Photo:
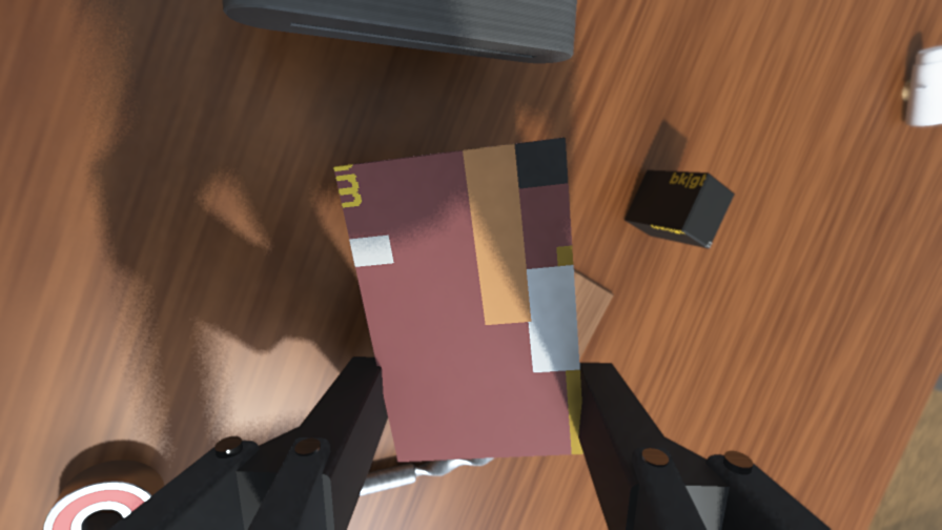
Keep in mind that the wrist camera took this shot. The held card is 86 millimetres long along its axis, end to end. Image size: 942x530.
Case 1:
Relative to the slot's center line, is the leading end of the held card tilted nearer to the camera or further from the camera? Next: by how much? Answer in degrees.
3 deg nearer
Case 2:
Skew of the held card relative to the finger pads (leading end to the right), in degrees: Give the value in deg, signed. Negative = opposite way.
-8
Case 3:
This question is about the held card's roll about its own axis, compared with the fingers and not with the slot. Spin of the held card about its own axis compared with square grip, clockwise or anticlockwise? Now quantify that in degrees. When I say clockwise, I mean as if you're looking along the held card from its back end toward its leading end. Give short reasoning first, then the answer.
Across its leading end, its midline runs from [339, 165] to [558, 137]
Square in the fingers, that would run from [337, 166] to [558, 137]
So it's rolled about 3° anticlockwise
Answer: 3 deg anticlockwise
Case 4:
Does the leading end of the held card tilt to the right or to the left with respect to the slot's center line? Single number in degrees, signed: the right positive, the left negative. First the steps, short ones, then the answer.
Leading end at [446, 152]
50 mm back along its center line: [473, 346]
If it were straight, that would be at [444, 353]
The difference has a component of 29.7 px to the right
At about 3.85 px/mm, that's 29.7 / 3.85 = 7.7 mm
Its back end leans asin(7.7 / 50) = 9° that way, so its leading end points to the left
Answer: -9
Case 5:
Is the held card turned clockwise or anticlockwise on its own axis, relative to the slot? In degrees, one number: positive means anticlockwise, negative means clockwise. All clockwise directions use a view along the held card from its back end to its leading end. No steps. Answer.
30
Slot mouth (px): [427, 42]
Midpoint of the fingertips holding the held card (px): [480, 391]
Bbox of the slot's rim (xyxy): [295, 23, 533, 57]
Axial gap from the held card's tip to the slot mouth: 23.2 mm
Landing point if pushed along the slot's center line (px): [446, 42]
